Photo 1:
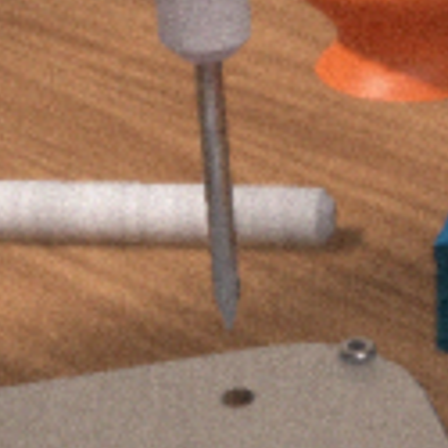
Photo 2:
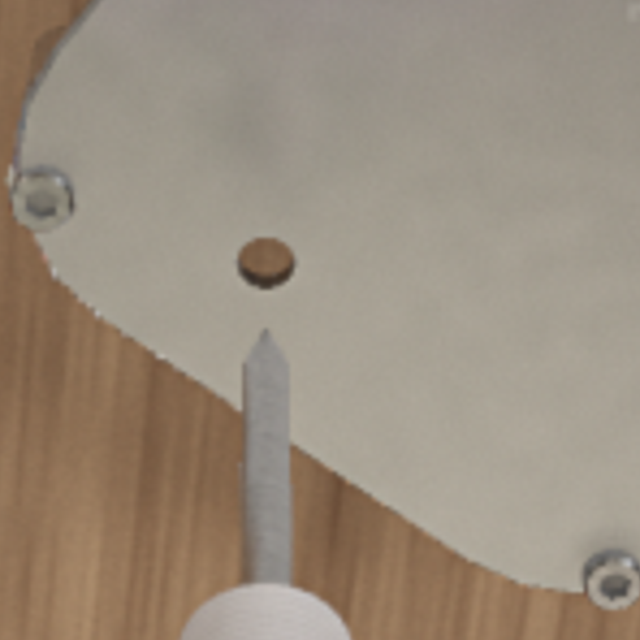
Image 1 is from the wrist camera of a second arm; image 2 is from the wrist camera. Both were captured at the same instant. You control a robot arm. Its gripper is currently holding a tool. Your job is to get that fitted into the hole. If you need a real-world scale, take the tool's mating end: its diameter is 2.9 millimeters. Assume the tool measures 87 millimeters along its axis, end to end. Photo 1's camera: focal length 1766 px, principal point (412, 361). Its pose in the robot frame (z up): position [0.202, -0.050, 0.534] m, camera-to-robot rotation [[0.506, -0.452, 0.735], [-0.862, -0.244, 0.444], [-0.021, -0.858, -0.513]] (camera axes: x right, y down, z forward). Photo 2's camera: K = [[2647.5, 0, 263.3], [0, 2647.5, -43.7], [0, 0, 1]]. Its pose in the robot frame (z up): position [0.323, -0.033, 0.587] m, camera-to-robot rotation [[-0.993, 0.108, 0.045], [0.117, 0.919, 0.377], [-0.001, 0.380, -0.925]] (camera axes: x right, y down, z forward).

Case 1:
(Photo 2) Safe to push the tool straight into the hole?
Yes. It's lined up and straight, so push it straight in.
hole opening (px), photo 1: (237, 397)
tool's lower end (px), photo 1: (229, 330)
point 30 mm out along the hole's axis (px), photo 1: (216, 144)
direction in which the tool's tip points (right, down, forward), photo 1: [0.02, 0.86, 0.51]
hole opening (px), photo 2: (266, 263)
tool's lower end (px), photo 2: (266, 332)
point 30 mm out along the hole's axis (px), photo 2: (266, 524)
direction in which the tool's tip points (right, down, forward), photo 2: [0.00, -0.38, 0.93]
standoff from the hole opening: 8.4 mm
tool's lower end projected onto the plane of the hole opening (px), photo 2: (266, 267)
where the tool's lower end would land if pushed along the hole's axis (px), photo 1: (235, 397)
